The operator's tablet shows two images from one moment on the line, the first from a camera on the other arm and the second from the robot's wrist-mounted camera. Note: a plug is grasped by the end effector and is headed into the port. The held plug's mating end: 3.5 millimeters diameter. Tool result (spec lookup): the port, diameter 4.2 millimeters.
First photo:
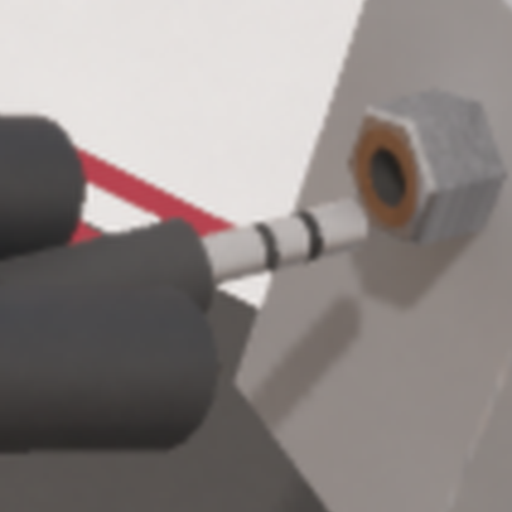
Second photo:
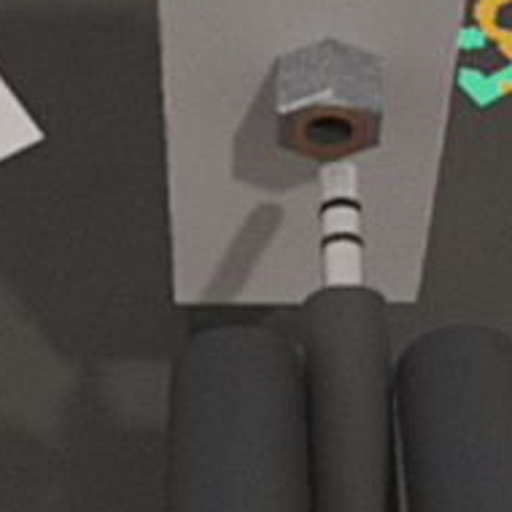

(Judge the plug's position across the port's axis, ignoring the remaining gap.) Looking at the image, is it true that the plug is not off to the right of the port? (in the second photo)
No
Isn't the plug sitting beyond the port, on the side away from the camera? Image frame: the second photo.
Yes
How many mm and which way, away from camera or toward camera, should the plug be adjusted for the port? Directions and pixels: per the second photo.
2.9 mm toward the camera.
